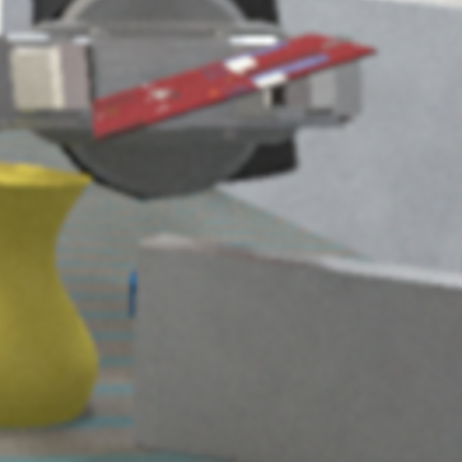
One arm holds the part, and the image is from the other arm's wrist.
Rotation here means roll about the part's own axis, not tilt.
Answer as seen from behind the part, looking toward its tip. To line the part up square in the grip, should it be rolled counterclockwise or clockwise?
counterclockwise
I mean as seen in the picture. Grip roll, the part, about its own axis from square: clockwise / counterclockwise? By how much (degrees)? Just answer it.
counterclockwise, 17°
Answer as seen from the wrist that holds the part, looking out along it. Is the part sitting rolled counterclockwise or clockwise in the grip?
clockwise
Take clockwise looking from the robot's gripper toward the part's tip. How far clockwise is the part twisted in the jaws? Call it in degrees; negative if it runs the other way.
17
